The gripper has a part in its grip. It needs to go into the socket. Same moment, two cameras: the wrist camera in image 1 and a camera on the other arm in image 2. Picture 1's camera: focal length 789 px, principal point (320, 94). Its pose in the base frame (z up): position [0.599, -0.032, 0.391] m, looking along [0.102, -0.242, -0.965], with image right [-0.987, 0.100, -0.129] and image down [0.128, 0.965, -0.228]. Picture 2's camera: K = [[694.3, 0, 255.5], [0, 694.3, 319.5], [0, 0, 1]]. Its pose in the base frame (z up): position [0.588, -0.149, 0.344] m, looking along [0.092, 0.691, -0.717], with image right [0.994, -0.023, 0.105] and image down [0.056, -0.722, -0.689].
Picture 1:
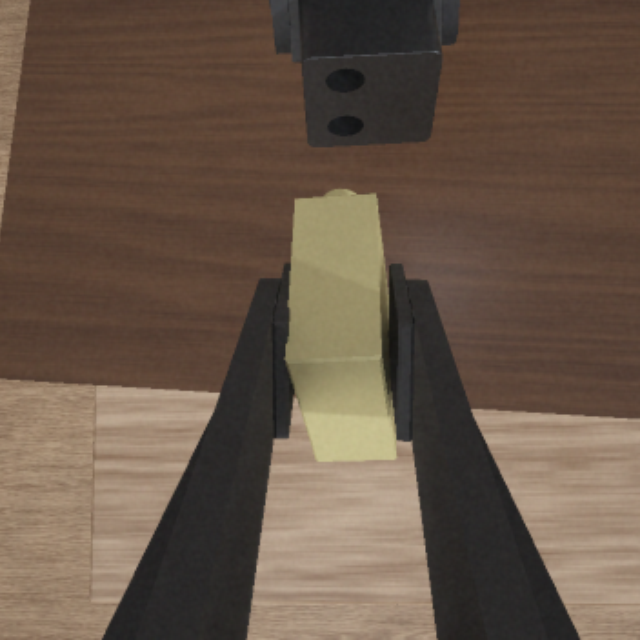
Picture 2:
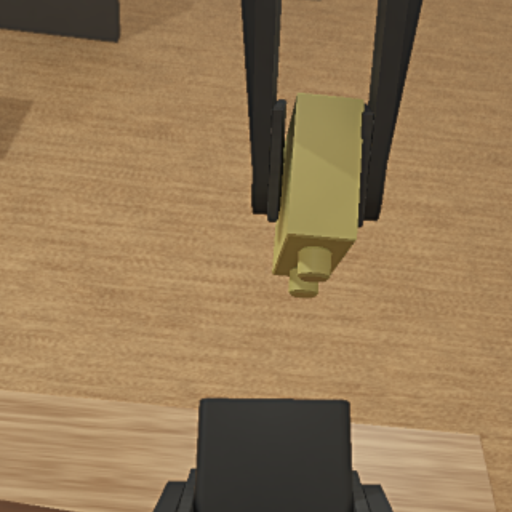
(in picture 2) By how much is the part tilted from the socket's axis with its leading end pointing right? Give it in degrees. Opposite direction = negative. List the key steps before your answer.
Leading end at (308, 288)
30 mm back along its center line: (316, 154)
If it were straight, that would be at (306, 167)
The difference has a component of 9.6 px right
At about 4.5 px/mm, that's 9.6 / 4.5 = 2.1 mm
Its rear end leans asin(2.1 / 30) = 4° that way, so its leading end points left
Final answer: -4
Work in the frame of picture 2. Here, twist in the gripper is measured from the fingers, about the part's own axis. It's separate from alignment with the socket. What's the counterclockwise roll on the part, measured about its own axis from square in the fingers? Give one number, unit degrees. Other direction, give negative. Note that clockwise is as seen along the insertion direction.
6
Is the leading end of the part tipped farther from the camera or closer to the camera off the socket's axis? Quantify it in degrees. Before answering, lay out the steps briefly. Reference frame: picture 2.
Leading end at (308, 288)
30 mm back along its center line: (316, 154)
If it were straight, that would be at (306, 167)
The difference has a component of 15.1 px closer to the camera
At about 2.6 px/mm, that's 15.1 / 2.6 = 5.8 mm
Its rear end leans asin(5.8 / 30) = 11° that way, so its leading end points farther from the camera
Final answer: Farther, 11°
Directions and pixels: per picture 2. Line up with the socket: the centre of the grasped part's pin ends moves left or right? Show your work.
Leading end at (308, 288), socket at (300, 419)
Gap along the axis ≈ 28.1 mm
Pushed straight in, it lands at (309, 418)
Its miss has a component of 8.6 px right
Scale that way ≈ 5.08 px/mm
Offset = 8.6 / 5.08 = 1.7 mm
Final answer: Left
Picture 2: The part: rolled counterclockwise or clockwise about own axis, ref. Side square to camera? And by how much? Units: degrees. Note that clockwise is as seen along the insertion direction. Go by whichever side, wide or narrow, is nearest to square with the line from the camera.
Counterclockwise, 7°
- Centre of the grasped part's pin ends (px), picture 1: (346, 226)
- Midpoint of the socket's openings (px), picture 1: (345, 104)
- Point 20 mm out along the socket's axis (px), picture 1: (352, 189)
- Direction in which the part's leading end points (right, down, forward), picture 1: [0.03, -0.68, 0.74]
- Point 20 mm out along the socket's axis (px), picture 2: (300, 324)
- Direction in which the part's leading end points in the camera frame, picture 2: [-0.08, 0.98, -0.17]
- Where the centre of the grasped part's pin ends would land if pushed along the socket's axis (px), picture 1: (337, 102)
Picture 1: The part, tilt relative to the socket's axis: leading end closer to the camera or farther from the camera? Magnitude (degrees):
Farther, 11°
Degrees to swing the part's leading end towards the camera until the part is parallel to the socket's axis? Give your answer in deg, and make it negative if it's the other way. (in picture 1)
11
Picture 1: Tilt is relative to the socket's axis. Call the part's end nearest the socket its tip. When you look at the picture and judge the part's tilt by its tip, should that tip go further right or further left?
The tip should go further left.
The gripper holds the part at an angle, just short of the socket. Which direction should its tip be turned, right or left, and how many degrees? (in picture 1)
Left, 3 degrees
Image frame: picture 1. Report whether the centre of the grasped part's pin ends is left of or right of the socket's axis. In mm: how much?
Left, 1.6 mm
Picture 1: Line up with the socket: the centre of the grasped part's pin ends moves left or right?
Right
